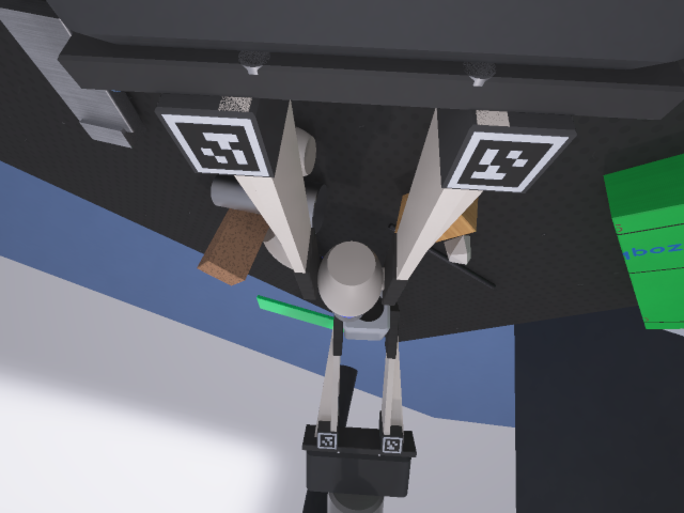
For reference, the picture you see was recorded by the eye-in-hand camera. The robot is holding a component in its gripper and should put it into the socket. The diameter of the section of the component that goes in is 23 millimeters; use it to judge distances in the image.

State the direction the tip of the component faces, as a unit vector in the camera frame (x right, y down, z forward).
[0.00, 0.40, 0.92]
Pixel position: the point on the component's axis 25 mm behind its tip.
(349, 294)
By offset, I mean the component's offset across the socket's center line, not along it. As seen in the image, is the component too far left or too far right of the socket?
Too far left
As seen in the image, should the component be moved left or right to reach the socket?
Right
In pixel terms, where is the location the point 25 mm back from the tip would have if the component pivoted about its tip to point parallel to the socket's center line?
(348, 295)
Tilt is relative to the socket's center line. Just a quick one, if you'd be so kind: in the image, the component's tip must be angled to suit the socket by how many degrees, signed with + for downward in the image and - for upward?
-2°
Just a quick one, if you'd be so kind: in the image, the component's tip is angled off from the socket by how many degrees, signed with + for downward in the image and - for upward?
+2°
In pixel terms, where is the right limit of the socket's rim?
(384, 305)
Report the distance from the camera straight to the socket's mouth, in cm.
24.1 cm
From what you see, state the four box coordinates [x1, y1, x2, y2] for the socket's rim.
[352, 290, 384, 321]
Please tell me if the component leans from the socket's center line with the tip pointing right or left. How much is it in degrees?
1° left
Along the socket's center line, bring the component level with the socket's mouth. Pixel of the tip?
(348, 312)
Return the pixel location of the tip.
(348, 305)
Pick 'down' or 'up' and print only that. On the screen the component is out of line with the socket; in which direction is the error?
down
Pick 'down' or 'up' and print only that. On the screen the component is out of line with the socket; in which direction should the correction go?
up
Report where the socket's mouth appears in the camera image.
(368, 305)
